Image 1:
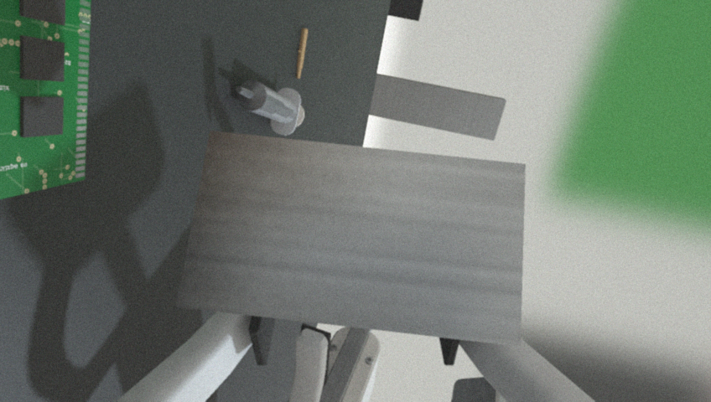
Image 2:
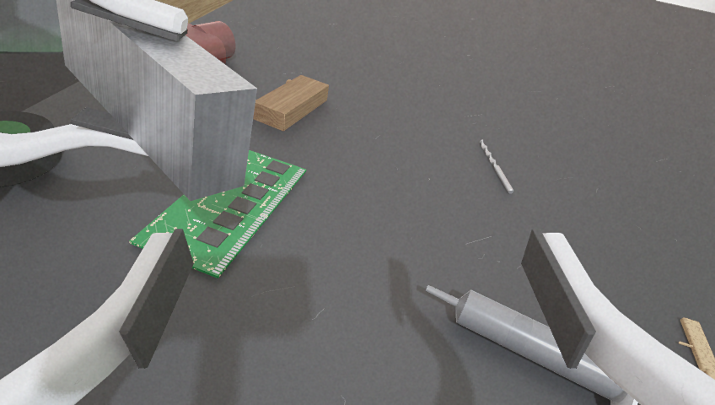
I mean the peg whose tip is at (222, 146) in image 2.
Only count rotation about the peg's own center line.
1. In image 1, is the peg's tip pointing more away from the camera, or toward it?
Away
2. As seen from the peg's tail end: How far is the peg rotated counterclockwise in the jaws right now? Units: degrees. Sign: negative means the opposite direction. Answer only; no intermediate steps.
-6.3
